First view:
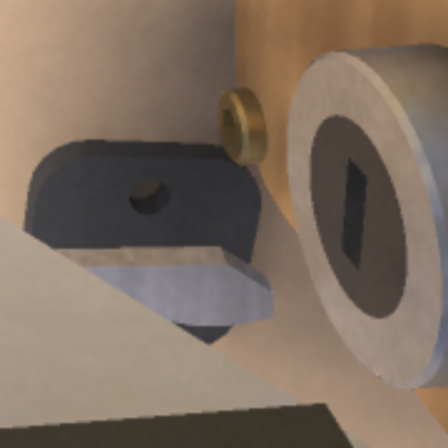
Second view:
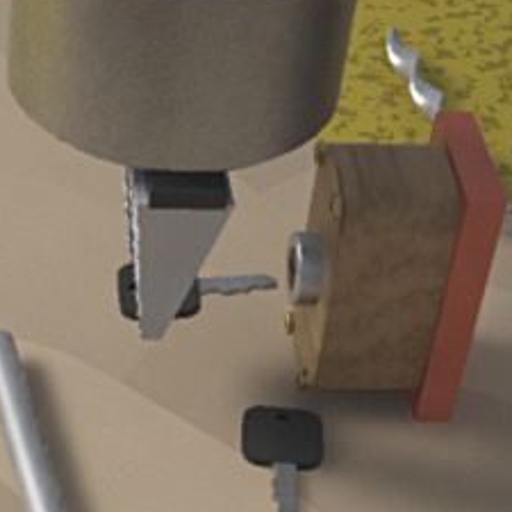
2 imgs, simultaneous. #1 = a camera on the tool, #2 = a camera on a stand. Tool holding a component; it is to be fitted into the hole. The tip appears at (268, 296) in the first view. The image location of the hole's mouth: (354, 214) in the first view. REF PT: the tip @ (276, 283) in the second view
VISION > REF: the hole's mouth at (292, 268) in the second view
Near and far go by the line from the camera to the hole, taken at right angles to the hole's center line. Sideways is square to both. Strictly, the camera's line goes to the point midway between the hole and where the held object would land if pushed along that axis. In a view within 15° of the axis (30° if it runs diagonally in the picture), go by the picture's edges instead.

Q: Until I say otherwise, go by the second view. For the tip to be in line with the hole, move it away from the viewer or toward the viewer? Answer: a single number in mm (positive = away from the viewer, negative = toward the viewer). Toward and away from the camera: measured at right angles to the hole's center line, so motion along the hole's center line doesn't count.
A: +5
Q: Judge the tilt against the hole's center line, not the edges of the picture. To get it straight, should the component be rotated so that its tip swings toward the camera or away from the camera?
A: Away from the camera
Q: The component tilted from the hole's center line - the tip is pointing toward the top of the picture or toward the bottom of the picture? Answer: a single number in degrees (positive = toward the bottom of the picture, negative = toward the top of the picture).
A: -4
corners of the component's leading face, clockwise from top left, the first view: (264, 274), (274, 293), (272, 318), (263, 299)
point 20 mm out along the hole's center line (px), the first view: (42, 239)
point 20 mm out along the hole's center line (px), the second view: (220, 267)
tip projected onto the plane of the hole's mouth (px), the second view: (295, 283)
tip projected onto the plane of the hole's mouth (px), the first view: (344, 290)
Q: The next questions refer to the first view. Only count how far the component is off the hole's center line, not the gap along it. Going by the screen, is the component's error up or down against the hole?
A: The error is down on the screen.
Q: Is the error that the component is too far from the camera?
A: Yes
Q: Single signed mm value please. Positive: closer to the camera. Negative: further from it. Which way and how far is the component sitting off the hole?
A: -4
